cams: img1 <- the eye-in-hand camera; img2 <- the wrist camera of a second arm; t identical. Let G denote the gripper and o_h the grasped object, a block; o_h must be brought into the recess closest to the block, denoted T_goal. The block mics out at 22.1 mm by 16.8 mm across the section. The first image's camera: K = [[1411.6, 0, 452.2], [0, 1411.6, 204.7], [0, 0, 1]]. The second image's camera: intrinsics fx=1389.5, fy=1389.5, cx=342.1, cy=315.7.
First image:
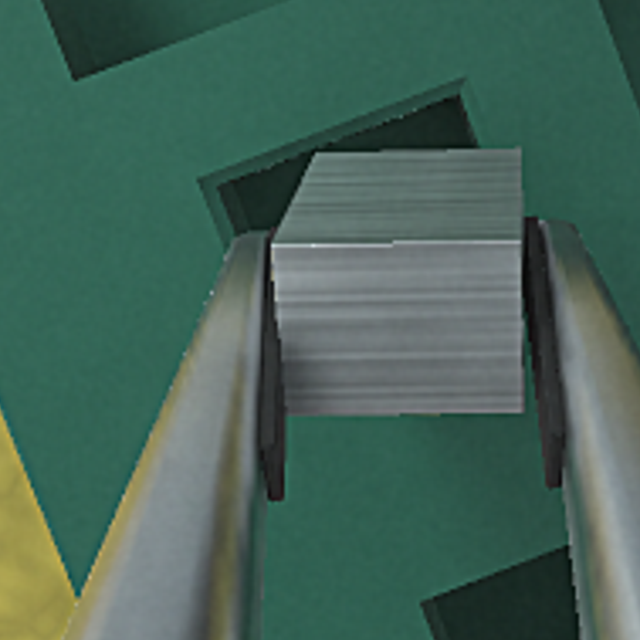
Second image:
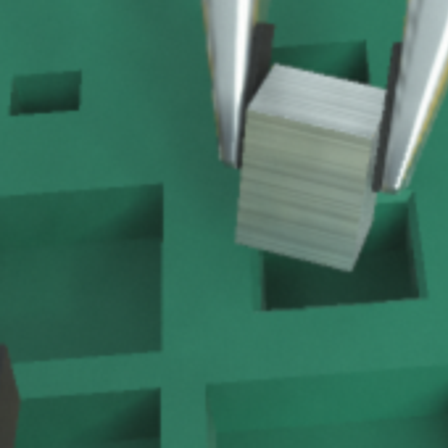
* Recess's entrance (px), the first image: [376, 239]
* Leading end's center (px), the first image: [421, 224]
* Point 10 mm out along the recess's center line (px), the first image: [374, 247]
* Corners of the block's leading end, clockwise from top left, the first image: [315, 152], [521, 147], [525, 293], [326, 297]
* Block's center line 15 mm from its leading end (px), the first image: [411, 274]
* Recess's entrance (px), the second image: [335, 249]
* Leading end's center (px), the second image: [304, 232]
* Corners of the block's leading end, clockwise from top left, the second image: [261, 195], [372, 222], [351, 272], [235, 243]
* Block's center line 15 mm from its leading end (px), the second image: [313, 165]
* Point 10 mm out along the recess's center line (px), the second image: [333, 214]
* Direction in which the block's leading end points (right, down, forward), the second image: [-0.12, 0.77, 0.63]
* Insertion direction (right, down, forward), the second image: [0.04, 0.60, 0.80]
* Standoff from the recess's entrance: 5.9 mm
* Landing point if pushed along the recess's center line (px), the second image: [306, 252]
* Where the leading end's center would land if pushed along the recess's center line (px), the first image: [421, 220]

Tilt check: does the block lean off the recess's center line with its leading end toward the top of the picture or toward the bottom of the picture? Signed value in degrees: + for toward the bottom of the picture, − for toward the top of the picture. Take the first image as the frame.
-15.8

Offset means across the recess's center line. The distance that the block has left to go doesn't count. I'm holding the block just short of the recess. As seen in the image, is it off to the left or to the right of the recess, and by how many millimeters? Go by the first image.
To the right, 5.1 mm

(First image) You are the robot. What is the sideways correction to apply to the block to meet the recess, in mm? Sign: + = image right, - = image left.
-5.1 mm

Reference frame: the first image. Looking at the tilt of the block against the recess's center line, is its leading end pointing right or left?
Right

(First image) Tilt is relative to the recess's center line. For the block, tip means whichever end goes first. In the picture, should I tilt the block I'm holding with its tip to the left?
Yes

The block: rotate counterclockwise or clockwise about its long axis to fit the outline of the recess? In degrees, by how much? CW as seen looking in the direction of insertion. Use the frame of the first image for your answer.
18.6 degrees counterclockwise

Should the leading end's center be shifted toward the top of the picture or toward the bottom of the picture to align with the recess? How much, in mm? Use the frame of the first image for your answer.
2.2 mm down

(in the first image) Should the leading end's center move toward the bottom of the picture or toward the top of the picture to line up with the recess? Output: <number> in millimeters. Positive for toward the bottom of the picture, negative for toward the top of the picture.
2.2

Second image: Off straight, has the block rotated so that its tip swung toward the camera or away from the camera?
Toward the camera

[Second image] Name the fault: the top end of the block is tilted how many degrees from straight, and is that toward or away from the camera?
13.1 degrees away from the camera
